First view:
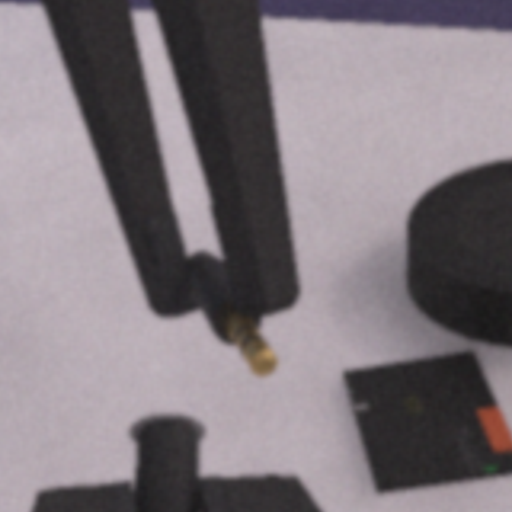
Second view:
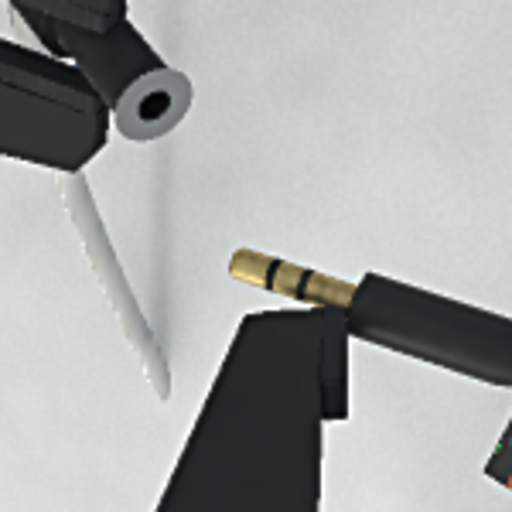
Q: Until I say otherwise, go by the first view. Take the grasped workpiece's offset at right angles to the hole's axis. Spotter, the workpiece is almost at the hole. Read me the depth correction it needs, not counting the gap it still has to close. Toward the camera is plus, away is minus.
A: +6 mm
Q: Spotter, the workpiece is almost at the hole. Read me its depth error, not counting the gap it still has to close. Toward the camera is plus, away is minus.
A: -6 mm
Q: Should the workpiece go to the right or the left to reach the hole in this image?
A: The left
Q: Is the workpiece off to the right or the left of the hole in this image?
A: The right
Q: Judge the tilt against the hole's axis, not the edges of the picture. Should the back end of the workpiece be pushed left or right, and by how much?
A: Right, 12°
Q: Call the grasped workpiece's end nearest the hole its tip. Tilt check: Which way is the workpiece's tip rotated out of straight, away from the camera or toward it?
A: The tip is rotated 32° toward the camera.
